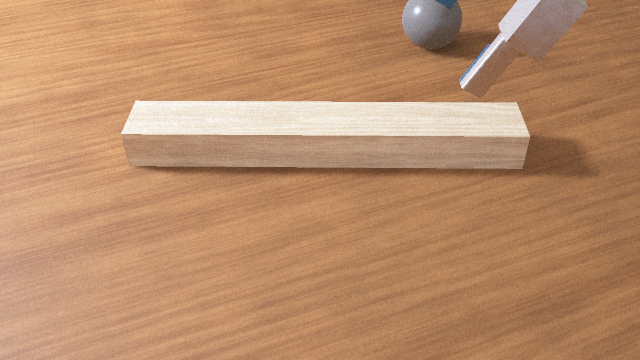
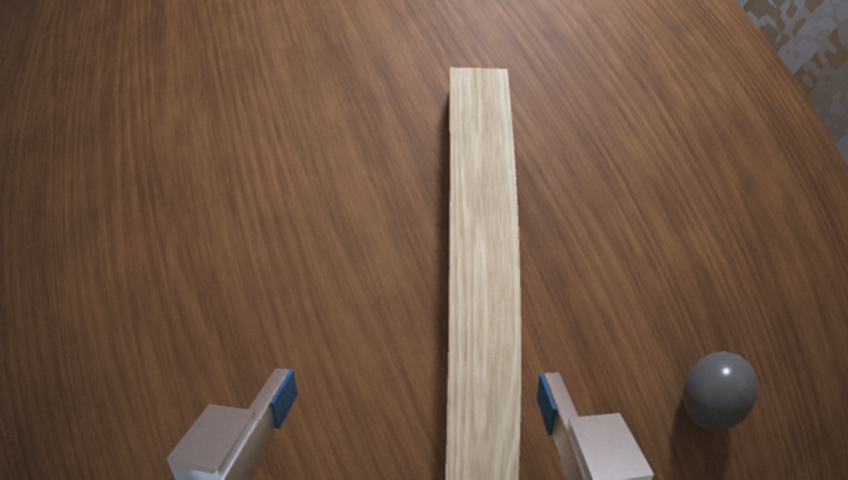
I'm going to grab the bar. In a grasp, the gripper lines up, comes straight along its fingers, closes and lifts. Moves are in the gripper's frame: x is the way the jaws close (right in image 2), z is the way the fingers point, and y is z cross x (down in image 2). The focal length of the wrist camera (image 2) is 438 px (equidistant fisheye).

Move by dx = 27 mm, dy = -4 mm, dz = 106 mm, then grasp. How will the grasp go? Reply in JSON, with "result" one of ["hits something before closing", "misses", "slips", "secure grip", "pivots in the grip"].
{"result": "secure grip"}

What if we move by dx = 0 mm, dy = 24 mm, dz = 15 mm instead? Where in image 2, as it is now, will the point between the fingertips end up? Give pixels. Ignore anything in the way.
(418, 416)

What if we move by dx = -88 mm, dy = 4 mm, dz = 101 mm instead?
(280, 295)

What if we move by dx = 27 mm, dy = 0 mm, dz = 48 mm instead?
(480, 331)

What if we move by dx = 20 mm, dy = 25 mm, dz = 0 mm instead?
(467, 440)
